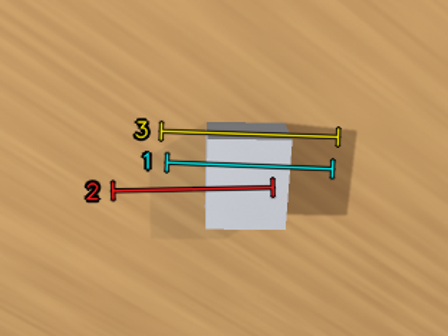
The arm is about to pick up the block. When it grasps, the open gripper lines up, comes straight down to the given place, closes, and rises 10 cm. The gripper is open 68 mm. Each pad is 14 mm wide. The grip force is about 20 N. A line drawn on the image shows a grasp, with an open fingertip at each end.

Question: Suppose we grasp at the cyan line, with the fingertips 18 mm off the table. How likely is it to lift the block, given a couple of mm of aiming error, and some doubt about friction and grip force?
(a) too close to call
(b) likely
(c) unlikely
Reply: b
